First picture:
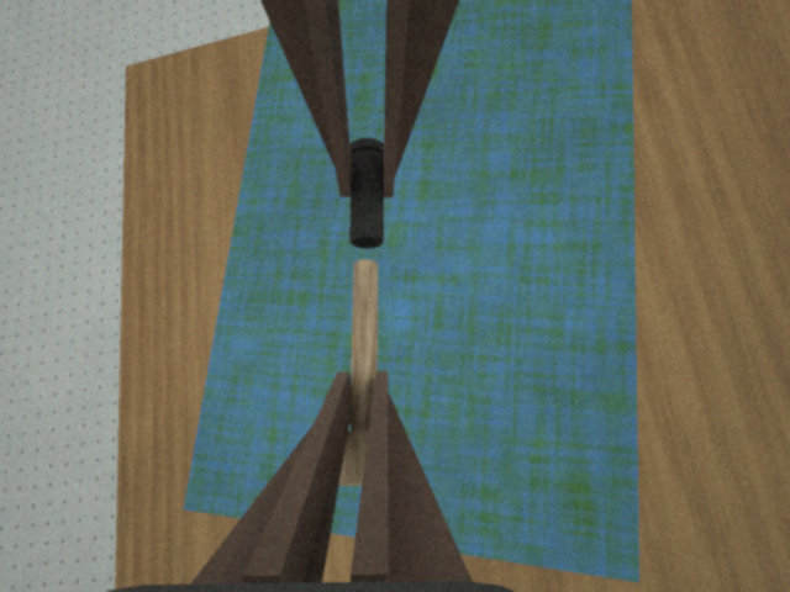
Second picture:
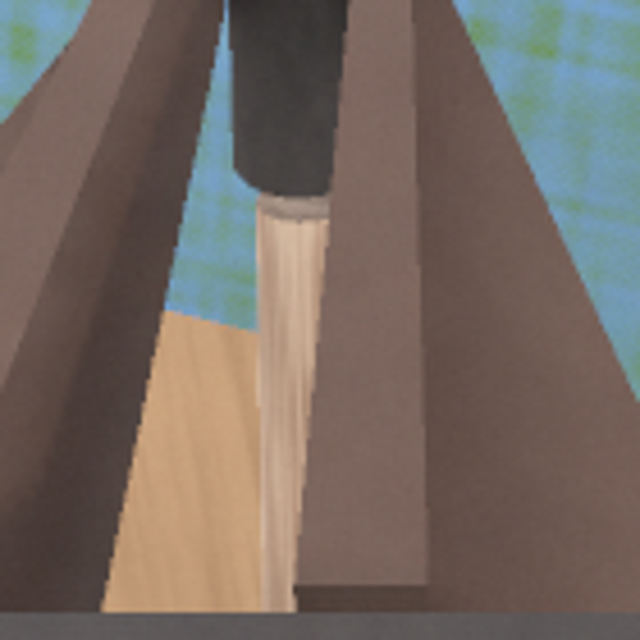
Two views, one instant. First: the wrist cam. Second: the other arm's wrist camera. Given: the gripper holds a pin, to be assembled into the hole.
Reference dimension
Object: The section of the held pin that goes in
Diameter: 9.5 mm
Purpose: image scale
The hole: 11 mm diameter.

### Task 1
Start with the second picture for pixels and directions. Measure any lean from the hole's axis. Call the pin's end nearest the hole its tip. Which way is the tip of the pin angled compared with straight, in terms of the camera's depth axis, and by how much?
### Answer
Away from the camera, 7°
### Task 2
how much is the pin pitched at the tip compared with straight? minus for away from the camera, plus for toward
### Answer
-7°
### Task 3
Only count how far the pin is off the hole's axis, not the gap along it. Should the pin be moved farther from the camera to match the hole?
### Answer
No
